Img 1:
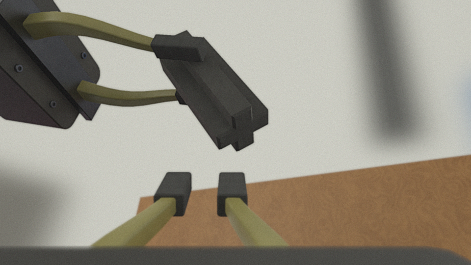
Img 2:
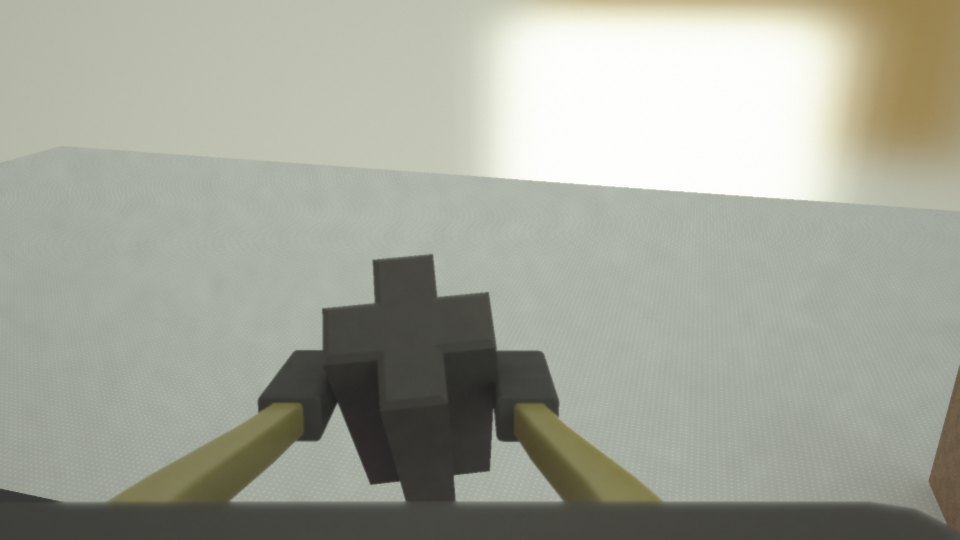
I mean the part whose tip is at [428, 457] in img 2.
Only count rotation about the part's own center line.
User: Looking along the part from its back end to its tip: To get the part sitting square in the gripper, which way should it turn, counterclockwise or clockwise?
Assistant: clockwise
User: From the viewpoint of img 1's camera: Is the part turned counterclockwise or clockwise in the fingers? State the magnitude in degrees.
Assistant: 6 deg clockwise
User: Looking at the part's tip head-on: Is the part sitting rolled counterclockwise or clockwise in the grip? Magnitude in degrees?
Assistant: 6 deg clockwise
